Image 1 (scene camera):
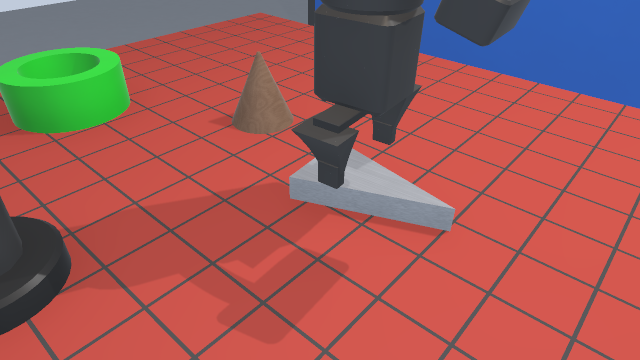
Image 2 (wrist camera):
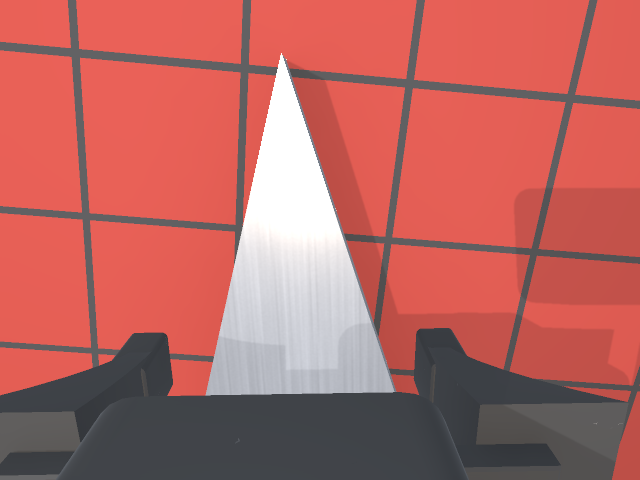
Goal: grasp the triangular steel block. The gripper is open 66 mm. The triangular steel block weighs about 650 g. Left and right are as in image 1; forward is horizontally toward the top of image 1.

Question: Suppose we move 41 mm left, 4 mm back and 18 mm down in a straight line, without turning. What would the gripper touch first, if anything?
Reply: The triangular steel block
